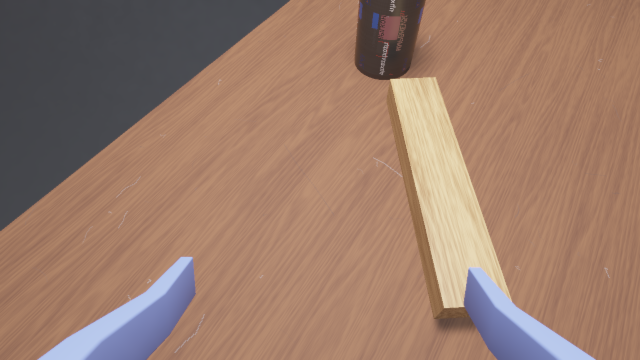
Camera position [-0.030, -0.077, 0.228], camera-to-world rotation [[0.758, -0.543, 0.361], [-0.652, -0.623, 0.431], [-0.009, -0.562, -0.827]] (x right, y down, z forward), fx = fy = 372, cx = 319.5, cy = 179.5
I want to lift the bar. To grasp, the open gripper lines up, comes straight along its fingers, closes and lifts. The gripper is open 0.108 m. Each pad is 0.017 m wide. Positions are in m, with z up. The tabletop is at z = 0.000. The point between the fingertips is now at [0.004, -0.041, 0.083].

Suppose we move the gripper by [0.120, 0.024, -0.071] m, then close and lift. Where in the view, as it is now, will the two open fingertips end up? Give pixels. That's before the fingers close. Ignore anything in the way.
[355, 177] and [511, 182]

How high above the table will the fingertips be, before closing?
0.012 m

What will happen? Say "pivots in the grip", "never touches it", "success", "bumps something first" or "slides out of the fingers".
success
